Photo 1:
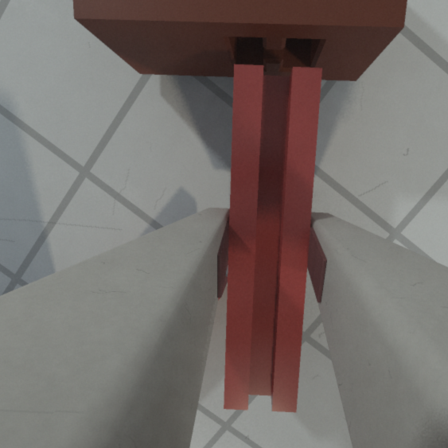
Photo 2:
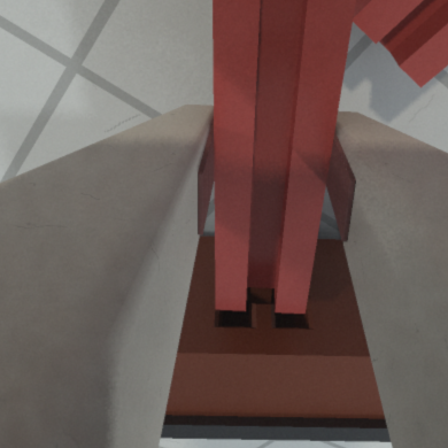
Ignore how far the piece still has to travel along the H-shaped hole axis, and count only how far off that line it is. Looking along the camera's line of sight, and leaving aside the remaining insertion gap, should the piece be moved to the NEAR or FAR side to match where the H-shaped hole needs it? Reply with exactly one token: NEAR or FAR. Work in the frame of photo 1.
FAR
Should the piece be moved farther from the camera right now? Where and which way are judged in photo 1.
Yes
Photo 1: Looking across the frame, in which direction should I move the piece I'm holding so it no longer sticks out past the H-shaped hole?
To the left.
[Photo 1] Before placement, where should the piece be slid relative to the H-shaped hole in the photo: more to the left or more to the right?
It should be slid more to the left.
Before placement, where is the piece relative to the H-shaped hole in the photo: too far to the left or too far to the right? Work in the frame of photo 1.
It's too far to the right.
